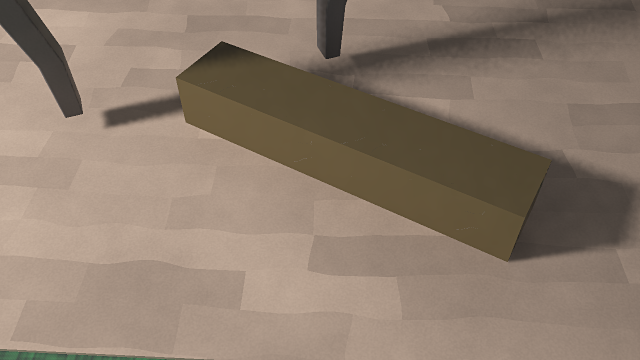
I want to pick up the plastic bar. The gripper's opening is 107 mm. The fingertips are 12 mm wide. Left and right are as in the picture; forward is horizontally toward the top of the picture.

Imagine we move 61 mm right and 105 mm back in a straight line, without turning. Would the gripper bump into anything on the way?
Yes
